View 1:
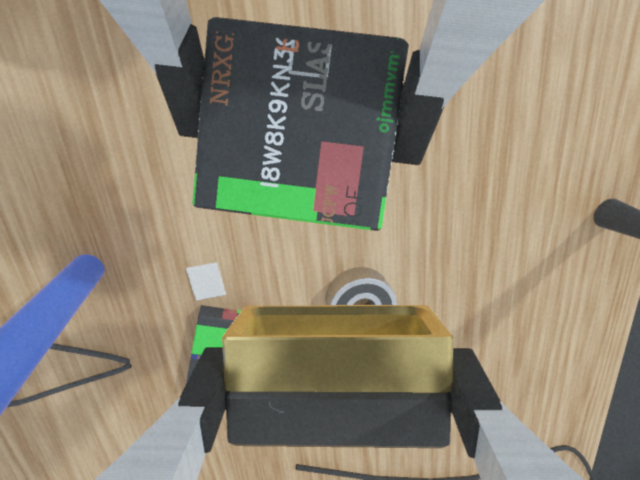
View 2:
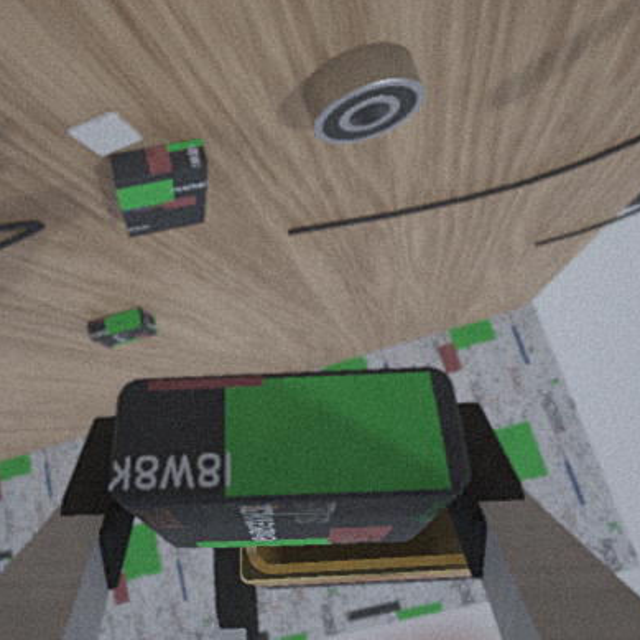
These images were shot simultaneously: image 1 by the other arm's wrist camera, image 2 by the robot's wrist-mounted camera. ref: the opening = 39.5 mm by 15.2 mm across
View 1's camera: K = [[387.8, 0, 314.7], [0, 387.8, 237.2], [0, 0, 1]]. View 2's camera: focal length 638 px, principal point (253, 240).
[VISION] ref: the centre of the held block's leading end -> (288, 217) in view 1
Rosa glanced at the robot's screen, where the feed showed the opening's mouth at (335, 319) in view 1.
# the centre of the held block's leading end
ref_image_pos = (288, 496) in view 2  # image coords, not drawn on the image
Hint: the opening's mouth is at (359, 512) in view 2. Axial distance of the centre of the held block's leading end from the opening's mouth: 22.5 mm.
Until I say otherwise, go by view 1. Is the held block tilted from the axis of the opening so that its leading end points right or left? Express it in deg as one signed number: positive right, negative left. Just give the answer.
-8.2
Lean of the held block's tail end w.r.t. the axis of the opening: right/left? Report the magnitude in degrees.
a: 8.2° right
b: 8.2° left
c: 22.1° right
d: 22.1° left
a
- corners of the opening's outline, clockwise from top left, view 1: (253, 308), (419, 307), (436, 331), (238, 332)
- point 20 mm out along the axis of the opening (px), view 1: (334, 228)
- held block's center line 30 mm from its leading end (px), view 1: (306, 69)
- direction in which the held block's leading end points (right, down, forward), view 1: [-0.12, 0.98, 0.13]
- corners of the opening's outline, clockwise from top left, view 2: (252, 477), (461, 461), (479, 552), (255, 564)
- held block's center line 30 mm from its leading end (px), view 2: (286, 445)
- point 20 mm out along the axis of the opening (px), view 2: (351, 492)
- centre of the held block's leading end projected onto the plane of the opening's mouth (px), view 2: (307, 517)
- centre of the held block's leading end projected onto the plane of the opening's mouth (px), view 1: (291, 319)
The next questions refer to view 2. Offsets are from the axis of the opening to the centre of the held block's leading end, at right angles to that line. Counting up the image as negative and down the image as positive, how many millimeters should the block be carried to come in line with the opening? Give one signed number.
-1 mm
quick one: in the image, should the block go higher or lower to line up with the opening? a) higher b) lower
a
